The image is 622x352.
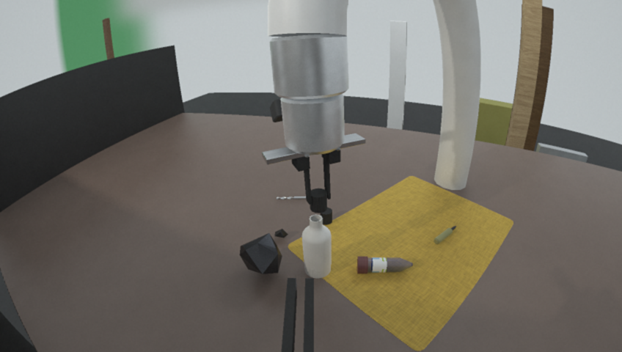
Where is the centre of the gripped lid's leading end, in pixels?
(318, 208)
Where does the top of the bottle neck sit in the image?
(315, 218)
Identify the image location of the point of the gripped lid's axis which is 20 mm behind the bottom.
(318, 194)
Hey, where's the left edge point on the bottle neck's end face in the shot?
(309, 218)
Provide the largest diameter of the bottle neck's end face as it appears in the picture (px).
13 px
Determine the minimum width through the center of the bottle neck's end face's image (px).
8 px
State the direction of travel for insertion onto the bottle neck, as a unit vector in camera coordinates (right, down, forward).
[0.04, 0.88, 0.48]
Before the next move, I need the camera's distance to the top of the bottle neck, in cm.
34.8 cm
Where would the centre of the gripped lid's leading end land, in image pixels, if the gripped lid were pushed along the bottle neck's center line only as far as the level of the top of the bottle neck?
(318, 216)
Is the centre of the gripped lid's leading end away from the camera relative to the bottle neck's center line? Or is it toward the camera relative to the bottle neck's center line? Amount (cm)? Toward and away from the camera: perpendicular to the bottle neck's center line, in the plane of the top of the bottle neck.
away, 0.3 cm
